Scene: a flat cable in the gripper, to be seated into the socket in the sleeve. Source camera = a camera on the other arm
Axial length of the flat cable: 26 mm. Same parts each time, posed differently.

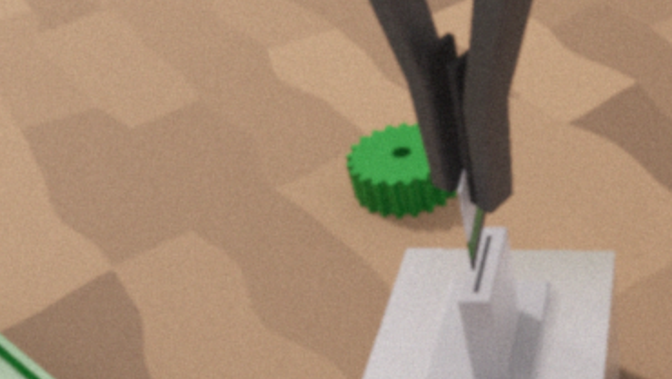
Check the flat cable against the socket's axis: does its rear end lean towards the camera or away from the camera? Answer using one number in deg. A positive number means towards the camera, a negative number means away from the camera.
7.2
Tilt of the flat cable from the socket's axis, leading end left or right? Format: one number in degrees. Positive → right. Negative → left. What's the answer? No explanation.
-0.4
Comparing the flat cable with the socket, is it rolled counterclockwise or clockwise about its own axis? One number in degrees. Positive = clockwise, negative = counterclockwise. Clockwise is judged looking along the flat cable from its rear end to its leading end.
0.1
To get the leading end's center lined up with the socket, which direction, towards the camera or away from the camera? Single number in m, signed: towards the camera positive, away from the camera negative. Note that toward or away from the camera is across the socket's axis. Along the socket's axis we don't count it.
-0.0026
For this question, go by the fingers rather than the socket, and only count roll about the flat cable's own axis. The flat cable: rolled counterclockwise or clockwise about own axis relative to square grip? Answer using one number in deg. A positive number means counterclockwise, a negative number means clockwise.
30.9
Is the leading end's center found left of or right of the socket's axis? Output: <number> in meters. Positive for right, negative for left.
0.0003

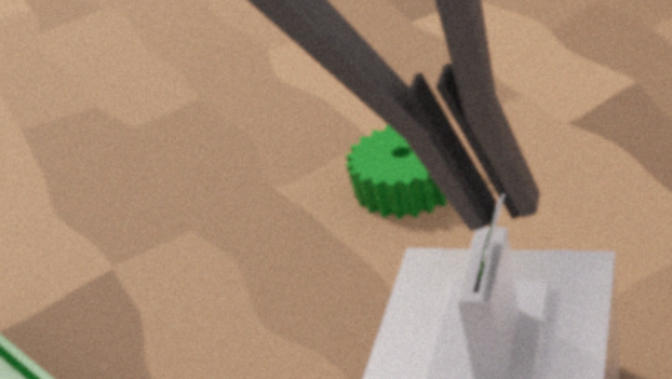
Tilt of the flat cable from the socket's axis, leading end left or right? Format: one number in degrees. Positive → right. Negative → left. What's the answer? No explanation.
-19.5
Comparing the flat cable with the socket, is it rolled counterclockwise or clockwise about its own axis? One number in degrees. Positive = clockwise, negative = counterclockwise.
0.0
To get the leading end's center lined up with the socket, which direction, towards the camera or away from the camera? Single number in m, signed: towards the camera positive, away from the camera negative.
-0.0021
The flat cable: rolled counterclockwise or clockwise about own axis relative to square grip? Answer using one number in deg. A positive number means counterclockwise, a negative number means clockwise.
1.1

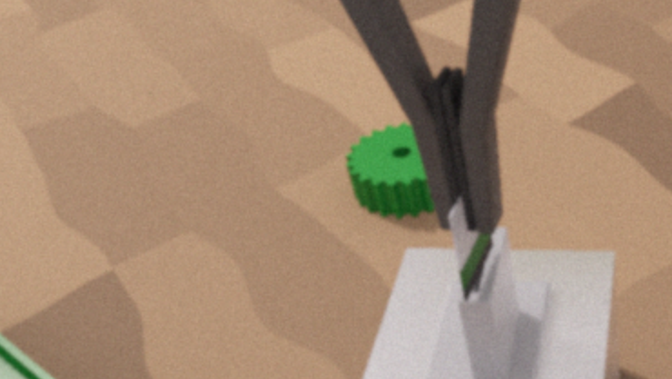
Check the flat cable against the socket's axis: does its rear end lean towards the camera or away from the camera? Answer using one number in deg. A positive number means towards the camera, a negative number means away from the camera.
-0.4
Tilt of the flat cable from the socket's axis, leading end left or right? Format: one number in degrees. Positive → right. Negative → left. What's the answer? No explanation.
-0.3
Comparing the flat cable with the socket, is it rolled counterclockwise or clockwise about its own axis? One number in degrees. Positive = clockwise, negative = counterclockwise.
8.3
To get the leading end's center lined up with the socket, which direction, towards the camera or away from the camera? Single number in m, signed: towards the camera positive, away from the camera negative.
-0.0058
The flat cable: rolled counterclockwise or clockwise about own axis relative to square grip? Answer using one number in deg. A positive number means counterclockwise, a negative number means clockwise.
0.0
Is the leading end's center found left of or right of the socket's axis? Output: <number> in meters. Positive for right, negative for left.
-0.0013

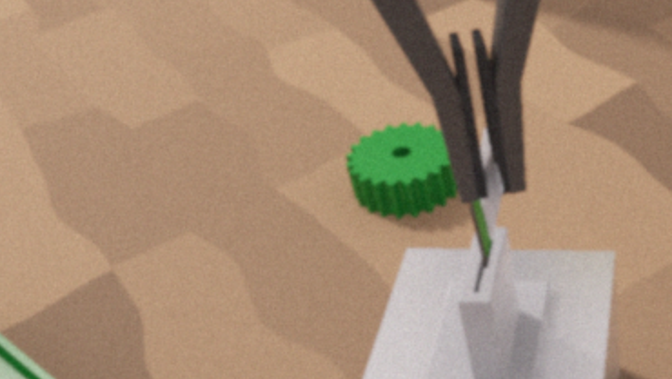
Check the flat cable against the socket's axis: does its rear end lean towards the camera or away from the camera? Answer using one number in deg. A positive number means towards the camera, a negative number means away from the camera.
6.0
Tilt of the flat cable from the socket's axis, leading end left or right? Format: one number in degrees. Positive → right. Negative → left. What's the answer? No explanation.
-15.0
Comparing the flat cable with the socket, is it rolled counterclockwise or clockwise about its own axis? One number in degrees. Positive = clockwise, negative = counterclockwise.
-19.3
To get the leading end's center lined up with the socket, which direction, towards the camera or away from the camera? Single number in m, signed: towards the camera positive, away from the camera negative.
0.0001
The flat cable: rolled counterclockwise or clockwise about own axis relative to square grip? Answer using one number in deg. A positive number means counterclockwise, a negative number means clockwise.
-0.9
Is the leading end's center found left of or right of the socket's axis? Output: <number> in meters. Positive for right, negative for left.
-0.0001

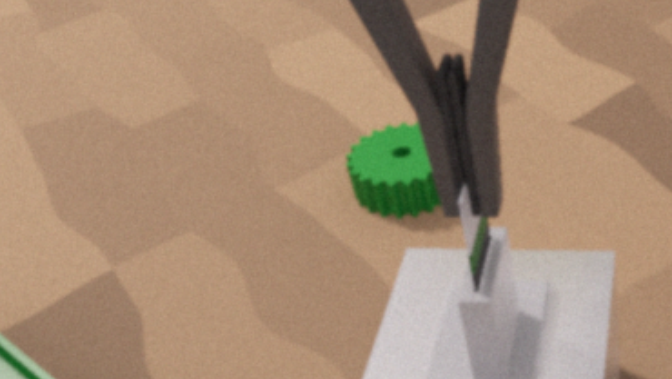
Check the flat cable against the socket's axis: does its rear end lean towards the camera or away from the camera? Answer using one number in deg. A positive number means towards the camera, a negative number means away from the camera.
0.0
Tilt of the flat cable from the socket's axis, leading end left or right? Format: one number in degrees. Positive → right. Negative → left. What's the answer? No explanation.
0.0
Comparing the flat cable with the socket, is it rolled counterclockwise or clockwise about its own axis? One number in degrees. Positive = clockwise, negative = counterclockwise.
0.0
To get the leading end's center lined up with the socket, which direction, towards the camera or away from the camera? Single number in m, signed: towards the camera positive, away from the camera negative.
0.0000
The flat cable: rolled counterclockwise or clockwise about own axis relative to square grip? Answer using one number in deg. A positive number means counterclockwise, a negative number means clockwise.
0.0
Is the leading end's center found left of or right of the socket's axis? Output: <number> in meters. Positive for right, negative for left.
0.0000

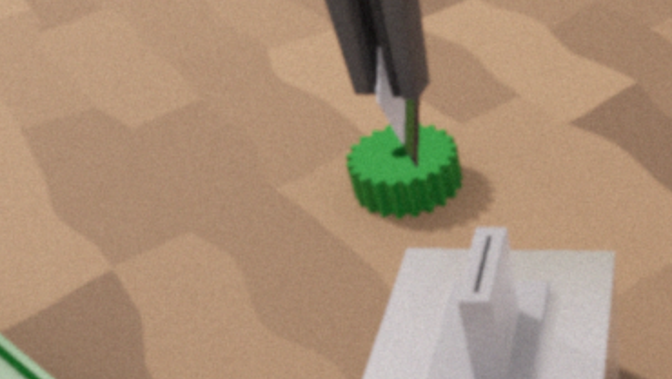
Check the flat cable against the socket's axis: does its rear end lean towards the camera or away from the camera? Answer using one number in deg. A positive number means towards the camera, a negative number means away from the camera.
18.4
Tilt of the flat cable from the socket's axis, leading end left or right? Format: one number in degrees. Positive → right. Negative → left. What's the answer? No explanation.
11.2
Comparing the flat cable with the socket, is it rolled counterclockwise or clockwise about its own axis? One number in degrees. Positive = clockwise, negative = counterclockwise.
-5.7
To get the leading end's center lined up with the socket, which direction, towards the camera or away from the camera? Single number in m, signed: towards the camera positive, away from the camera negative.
0.0209
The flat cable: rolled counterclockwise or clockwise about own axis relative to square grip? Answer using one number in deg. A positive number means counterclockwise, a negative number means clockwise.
15.6
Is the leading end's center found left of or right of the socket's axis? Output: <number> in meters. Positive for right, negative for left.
-0.0099

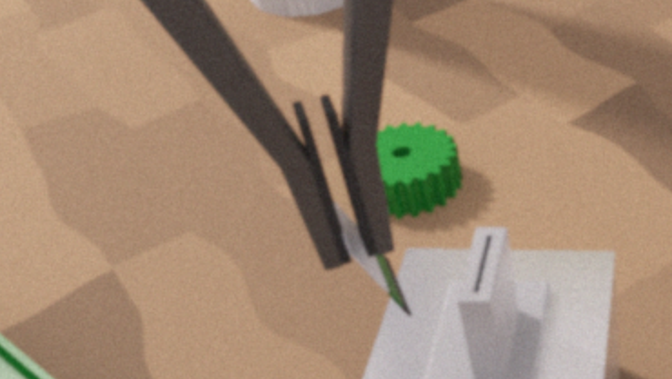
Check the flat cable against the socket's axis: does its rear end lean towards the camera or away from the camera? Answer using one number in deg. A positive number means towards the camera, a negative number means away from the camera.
5.1
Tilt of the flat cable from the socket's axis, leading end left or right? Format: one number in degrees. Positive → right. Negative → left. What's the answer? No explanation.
20.7
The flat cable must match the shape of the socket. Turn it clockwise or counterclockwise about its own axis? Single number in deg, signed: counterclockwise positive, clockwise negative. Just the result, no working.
-26.9
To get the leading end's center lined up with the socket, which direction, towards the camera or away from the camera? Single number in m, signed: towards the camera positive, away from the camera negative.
-0.0039
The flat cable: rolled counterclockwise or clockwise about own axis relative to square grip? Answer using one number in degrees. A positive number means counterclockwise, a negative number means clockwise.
0.1
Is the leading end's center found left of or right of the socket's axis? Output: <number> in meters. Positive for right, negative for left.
-0.0221

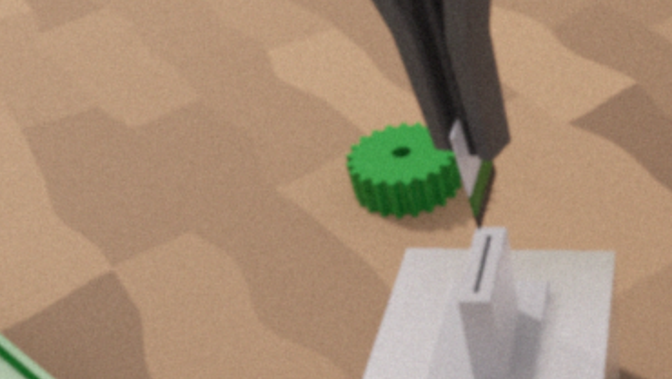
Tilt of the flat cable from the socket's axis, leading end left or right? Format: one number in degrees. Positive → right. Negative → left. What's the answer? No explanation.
5.6
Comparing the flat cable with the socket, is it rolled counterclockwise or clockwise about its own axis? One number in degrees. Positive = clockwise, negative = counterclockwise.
1.5
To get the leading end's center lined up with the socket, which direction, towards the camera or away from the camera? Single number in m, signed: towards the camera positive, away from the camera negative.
-0.0011
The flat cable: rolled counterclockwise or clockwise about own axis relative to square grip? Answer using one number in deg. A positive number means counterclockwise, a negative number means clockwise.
22.7
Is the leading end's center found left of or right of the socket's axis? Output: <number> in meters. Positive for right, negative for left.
0.0037
